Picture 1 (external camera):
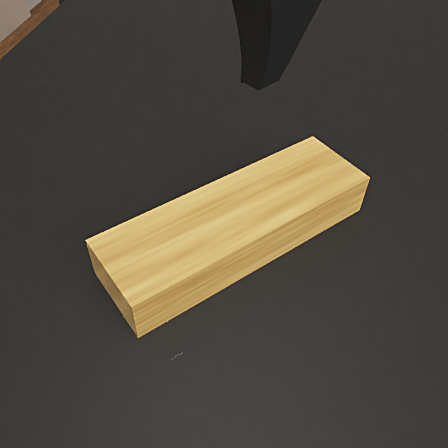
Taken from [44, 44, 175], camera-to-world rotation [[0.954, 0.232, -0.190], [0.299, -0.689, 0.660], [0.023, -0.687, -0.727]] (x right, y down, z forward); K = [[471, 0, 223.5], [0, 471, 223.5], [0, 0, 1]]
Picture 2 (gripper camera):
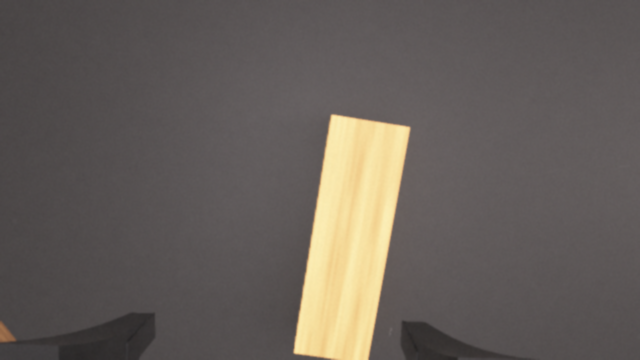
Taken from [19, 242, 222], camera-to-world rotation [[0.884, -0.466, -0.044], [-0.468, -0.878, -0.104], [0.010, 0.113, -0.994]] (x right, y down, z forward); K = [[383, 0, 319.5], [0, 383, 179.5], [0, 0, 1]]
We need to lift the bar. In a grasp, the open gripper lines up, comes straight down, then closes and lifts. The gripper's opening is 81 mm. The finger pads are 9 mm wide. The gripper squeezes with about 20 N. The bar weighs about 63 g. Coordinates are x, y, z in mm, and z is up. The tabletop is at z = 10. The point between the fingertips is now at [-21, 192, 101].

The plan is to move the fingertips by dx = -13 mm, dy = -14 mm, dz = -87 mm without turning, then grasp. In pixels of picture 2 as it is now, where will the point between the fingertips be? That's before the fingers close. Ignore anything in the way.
[285, 282]

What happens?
A finger hits the bar on the way in.

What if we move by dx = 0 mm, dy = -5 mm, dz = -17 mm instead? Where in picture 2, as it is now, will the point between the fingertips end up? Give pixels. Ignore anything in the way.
[289, 316]

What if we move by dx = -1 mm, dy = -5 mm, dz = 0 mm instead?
[283, 343]

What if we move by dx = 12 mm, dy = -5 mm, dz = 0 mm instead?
[317, 326]

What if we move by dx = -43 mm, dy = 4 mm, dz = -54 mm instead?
[205, 305]

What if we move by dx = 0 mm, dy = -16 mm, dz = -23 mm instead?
[303, 332]
